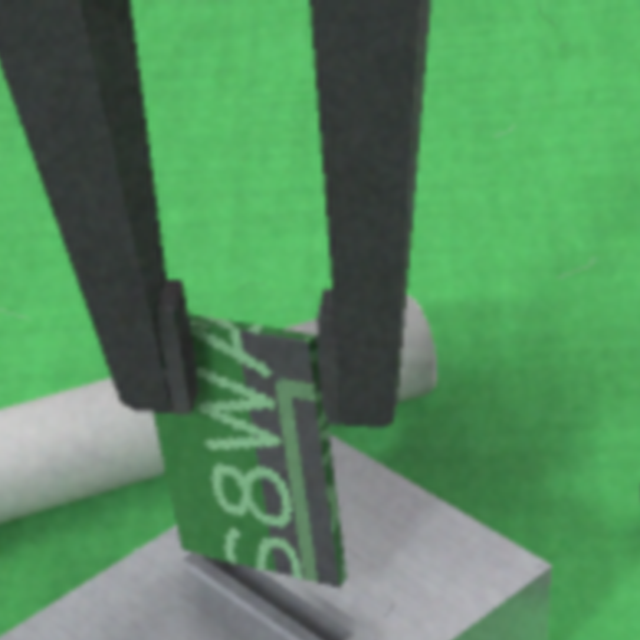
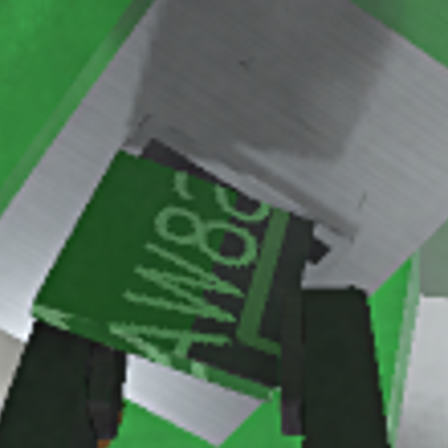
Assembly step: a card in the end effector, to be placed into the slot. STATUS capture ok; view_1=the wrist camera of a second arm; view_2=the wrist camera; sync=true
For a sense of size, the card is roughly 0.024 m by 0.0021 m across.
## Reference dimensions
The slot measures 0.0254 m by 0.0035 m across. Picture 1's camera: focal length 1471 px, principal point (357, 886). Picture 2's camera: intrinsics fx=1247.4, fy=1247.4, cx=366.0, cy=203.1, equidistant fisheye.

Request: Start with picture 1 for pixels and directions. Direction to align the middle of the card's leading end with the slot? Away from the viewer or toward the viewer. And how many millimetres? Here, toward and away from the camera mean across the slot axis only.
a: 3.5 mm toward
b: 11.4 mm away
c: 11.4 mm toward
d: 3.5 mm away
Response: a
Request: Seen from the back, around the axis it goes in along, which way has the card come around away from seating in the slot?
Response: Counterclockwise
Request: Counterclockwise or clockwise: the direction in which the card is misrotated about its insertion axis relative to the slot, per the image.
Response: counterclockwise
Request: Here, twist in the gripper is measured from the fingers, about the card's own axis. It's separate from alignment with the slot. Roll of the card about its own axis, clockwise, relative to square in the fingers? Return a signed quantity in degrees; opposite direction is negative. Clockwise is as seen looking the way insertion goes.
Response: 22
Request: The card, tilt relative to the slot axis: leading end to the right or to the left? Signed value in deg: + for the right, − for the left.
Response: 1
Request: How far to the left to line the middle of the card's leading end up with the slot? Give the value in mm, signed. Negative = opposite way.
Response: -1.2
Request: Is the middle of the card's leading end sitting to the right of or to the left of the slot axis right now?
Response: left
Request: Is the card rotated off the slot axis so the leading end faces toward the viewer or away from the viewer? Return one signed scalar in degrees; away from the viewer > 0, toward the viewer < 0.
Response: -8
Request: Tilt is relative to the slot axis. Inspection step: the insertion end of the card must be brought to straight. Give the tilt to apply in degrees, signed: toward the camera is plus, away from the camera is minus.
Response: -8°
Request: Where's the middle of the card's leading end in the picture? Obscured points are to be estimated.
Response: (263, 565)
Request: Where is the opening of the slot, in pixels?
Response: (276, 594)
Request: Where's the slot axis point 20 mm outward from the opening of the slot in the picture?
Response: (258, 464)
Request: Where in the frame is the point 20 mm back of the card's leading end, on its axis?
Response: (238, 421)
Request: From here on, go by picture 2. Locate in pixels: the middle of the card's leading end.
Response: (214, 191)
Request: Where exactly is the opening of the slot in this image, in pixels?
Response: (236, 203)
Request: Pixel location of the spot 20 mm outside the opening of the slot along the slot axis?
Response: (216, 315)
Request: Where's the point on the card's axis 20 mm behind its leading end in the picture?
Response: (178, 284)
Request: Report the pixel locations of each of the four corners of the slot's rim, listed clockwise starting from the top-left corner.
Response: (152, 137), (333, 248), (315, 266), (137, 157)
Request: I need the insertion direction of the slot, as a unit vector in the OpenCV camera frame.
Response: [0.02, -0.58, 0.82]
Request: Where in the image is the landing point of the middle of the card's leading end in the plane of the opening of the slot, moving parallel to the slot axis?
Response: (216, 181)
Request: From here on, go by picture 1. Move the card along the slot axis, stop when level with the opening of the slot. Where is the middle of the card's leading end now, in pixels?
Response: (264, 577)
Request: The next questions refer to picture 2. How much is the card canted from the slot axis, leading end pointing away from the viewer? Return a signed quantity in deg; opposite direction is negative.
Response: 6
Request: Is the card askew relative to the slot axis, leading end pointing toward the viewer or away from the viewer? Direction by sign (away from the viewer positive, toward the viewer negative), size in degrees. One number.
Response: 6
